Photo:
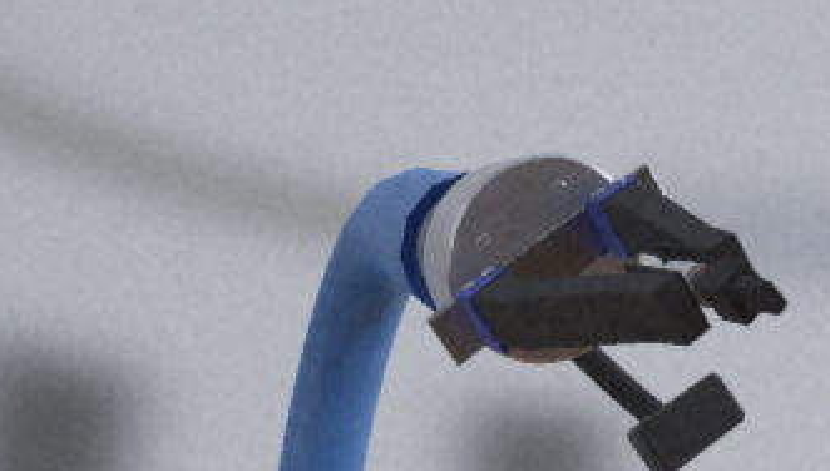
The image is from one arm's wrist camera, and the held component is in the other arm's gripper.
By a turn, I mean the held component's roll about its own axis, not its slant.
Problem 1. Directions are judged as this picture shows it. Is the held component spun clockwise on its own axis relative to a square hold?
No
